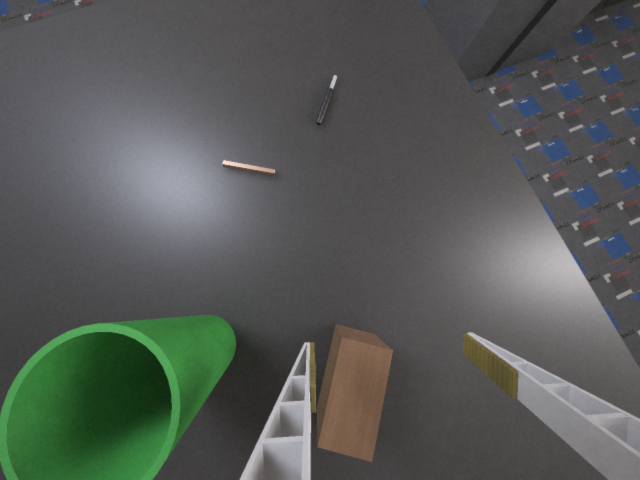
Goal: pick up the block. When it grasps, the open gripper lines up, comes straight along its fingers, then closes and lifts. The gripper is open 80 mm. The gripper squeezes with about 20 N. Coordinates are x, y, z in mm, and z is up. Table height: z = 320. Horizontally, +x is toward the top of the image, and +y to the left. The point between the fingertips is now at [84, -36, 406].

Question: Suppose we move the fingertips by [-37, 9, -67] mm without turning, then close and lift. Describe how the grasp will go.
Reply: It's held firmly, and lifts cleanly.

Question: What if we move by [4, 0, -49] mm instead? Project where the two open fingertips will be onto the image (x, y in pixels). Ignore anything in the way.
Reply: [314, 326] and [421, 320]

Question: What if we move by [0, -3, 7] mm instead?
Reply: [321, 357] and [478, 347]

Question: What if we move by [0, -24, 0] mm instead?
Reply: [360, 352] and [506, 343]

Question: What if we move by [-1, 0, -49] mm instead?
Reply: [314, 333] and [421, 327]
